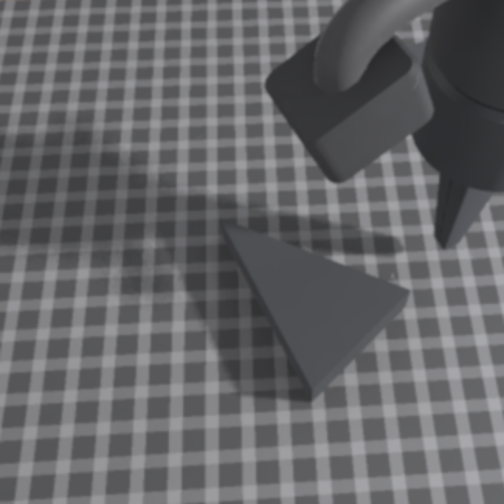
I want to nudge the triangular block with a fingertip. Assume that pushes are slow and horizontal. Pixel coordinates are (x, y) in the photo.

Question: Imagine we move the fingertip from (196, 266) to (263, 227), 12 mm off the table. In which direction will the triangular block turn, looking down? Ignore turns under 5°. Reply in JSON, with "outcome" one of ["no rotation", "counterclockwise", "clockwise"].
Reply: {"outcome": "clockwise"}
